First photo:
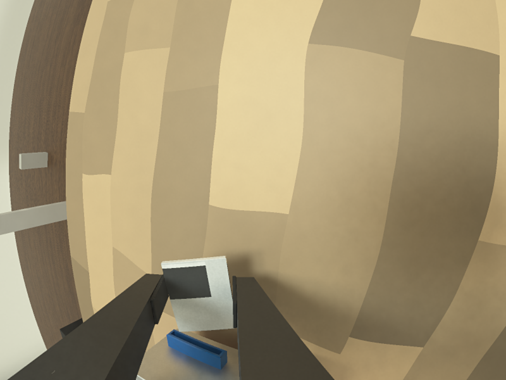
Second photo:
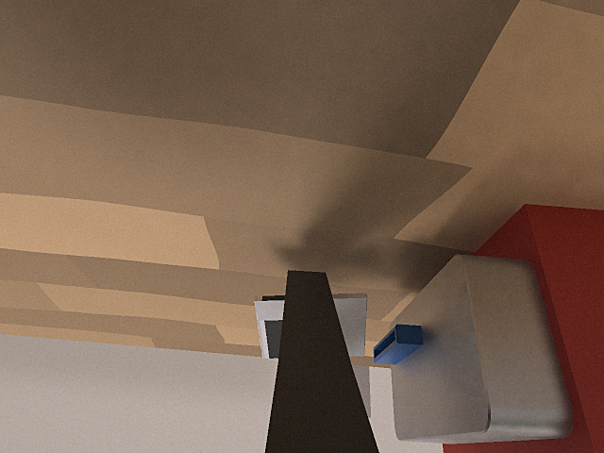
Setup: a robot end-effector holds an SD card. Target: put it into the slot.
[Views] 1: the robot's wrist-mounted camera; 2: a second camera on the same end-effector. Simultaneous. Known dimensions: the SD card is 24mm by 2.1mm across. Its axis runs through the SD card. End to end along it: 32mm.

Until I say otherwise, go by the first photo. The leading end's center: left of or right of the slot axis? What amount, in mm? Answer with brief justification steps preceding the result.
Leading end at [208, 329], slot at [195, 342]
Gap along the axis ≈ 6.2 mm
Pushed straight in, it lands at [208, 340]
Its miss has a component of 13.7 px right
Scale that way ≈ 2.39 px/mm
Offset = 13.7 / 2.39 = 5.7 mm
Answer: right, 5.7 mm

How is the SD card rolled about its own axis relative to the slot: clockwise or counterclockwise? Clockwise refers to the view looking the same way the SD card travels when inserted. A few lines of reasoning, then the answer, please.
Across its leading end, its midline runs from [179, 330] to [237, 326]
Matched to the slot, that would run from [185, 322] to [233, 335]
So it's rolled about 29° counterclockwise
Answer: counterclockwise

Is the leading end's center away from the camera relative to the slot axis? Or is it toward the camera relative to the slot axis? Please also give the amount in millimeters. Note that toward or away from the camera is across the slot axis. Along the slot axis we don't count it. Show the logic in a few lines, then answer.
The first photo: leading end at [208, 329], slot at [195, 342]
The second photo: leading end at [365, 325], slot at [383, 345]
Let g be the gap along the axis, d the offset away from the first photo's camera, and s the offset to the right in the first photo
s ≈ 5.7 mm
In the first photo it looks 5.3 mm out along the axis: 0.74 g + 0.67 d - 0.02 s = 5.3
In the second photo it looks 5.3 mm out along the axis: 0.97 g + 0.2 d - 0.16 s = 5.3
Solving: g = 6.1 mm, d = 1.3 mm
Answer: away, 1.3 mm

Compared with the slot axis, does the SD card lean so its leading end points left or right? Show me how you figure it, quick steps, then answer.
Leading end at [208, 329]
30 mm back along its center line: [193, 264]
If it were straight, that would be at [204, 264]
The difference has a component of 10.9 px left
At about 2.75 px/mm, that's 10.9 / 2.75 = 4.0 mm
Its tail end leans asin(4.0 / 30) = 8° that way, so its leading end points right
Answer: right
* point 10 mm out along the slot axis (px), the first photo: [193, 324]
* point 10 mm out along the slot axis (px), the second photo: [350, 343]
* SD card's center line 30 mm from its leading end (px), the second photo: [265, 328]
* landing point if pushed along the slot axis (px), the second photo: [386, 327]

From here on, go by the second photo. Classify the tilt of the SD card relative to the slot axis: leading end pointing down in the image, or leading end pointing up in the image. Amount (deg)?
up, 5 degrees

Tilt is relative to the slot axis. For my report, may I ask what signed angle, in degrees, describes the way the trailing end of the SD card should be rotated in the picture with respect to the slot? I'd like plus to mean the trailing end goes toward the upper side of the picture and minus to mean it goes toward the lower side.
+5°

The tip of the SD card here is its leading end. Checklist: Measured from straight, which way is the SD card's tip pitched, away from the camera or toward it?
The tip is pitched 6° toward the camera.

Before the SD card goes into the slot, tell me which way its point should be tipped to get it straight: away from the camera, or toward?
Away
